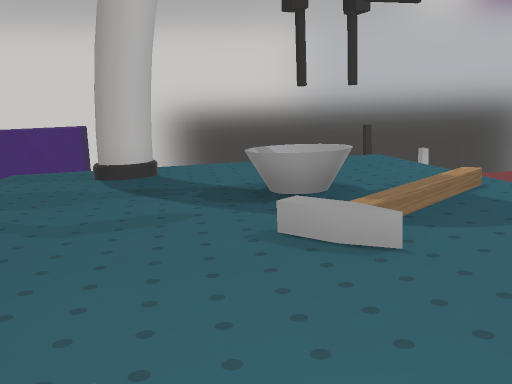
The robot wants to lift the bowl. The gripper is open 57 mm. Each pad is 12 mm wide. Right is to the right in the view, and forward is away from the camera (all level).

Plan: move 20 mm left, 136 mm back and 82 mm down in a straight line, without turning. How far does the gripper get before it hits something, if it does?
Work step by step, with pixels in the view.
Path of the gripper's tip: (327, 85) to (329, 175)
Height above the table: 110 mm to 28 mm
Nothing is in the way.
Answer: All the way
